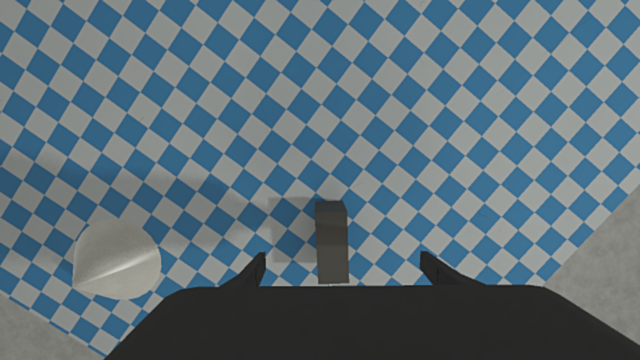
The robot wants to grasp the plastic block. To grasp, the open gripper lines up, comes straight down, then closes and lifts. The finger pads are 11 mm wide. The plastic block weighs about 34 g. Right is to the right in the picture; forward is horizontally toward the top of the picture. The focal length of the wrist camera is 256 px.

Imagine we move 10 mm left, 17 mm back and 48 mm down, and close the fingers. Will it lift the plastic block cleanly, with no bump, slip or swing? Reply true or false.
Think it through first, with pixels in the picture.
Open fingertips: (266, 252) and (381, 251)
Their height above the table: 14 mm
Way in: clear.
The fingers overlap it by 19 mm from their tips.
Width at the pads: 22 mm
Once gripped, the pads press on it head-on.
Weight: about 34 g
Center of mass: (331, 239), 11 mm horizontally from the middle of where it's gripped
The pads can hold that.
Answer: true

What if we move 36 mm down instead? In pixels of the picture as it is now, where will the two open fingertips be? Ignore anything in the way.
(276, 236) and (400, 236)

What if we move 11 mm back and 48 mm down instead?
(279, 245) and (394, 244)

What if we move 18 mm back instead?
(266, 289) and (418, 288)

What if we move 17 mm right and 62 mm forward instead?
(294, 151) and (458, 150)

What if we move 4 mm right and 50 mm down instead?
(284, 230) and (399, 229)

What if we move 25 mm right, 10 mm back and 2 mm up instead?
(309, 278) and (463, 277)
